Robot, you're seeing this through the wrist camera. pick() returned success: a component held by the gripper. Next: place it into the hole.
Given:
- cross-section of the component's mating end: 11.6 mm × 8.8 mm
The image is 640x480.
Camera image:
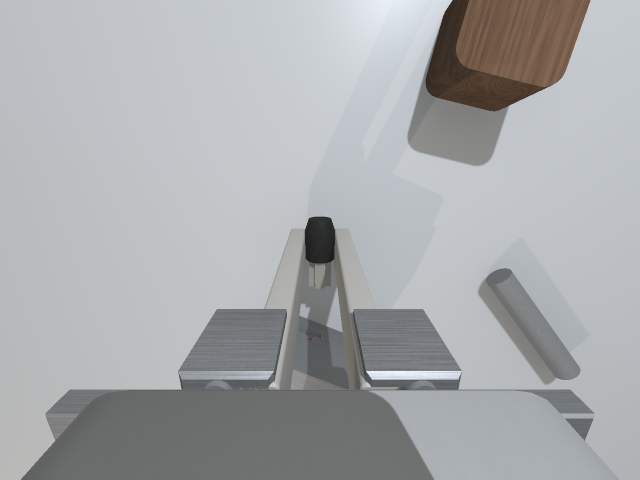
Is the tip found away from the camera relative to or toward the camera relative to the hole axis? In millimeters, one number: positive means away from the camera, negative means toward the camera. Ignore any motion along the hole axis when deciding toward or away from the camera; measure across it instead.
0.8
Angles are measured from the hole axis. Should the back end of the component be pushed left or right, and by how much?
Right, 20.3°
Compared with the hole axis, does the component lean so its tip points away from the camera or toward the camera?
Away
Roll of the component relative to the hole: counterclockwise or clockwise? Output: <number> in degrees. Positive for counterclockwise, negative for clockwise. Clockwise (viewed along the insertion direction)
2.8
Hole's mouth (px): (310, 331)
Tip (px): (320, 283)
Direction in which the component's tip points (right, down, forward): [0.00, 0.95, 0.31]
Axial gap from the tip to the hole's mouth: 27.1 mm
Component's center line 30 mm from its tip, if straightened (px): (341, 233)
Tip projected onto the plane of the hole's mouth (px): (301, 326)
